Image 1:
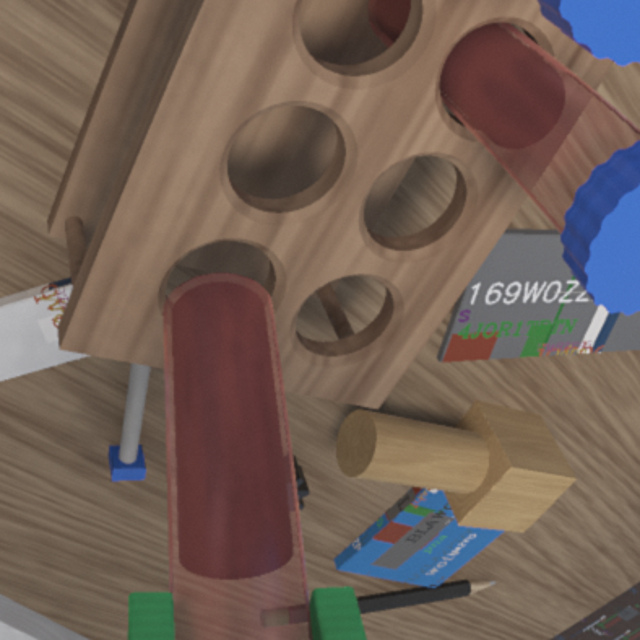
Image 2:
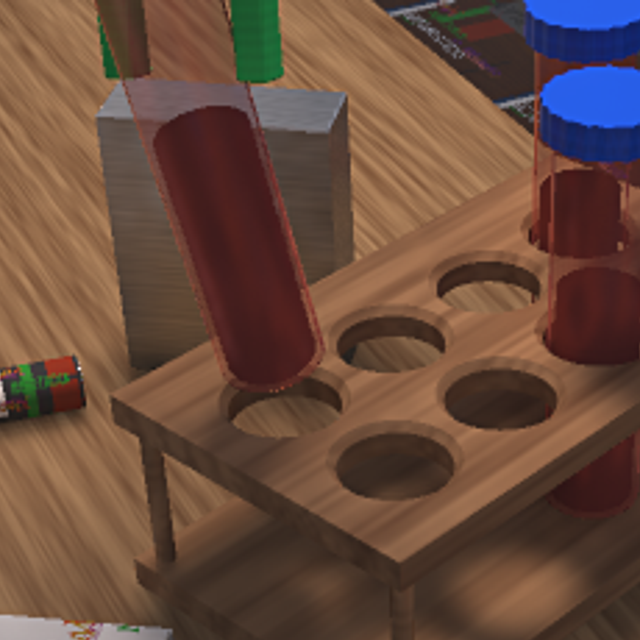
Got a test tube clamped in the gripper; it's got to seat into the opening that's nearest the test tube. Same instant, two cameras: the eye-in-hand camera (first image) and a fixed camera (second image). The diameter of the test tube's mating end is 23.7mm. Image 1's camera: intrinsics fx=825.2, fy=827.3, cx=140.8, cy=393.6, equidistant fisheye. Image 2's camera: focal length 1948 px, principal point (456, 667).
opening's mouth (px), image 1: (223, 292)
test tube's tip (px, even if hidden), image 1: (217, 308)
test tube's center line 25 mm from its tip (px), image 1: (225, 402)
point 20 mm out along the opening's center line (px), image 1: (243, 352)
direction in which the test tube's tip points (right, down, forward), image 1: [0.00, -0.80, 0.60]
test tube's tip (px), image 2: (274, 361)
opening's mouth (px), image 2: (284, 399)
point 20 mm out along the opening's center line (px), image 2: (278, 322)
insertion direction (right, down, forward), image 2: [0.01, 0.75, 0.67]
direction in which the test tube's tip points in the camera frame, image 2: [0.18, 0.68, 0.71]
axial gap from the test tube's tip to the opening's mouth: 7.9 mm
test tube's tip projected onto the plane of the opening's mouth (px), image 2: (276, 391)
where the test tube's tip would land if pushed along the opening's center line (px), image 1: (210, 286)

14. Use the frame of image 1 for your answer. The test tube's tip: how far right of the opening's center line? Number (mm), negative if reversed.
-2.3

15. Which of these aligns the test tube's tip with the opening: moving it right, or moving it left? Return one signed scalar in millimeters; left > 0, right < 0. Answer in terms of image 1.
-2.3

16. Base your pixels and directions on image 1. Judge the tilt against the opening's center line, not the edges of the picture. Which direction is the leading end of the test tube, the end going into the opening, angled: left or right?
right

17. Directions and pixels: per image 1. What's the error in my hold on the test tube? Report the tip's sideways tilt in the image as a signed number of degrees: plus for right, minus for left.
9.8°

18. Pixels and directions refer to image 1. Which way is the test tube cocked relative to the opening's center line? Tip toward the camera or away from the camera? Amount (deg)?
toward, 5.3°

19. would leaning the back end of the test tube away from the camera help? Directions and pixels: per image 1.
no

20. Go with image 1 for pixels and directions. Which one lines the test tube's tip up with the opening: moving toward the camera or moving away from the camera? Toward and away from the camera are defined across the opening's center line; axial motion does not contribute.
away

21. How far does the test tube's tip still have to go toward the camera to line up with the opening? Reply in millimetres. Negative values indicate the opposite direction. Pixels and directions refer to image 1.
-3.0
